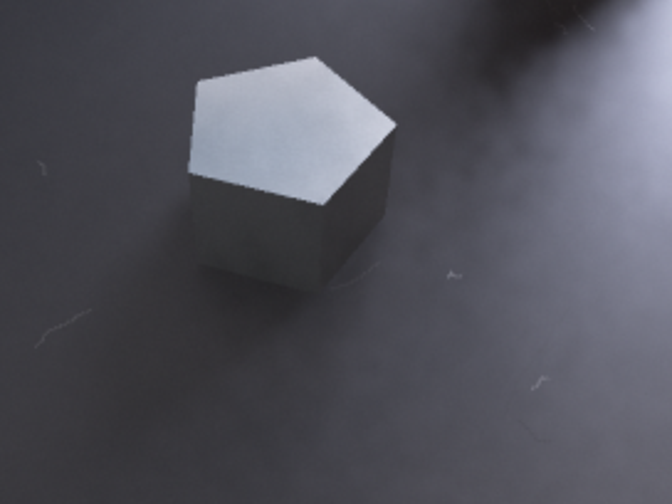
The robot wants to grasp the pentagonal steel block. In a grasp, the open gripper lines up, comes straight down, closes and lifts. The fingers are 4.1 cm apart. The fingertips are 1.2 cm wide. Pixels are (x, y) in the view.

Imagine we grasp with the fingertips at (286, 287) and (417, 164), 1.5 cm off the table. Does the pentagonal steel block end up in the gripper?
Yes.
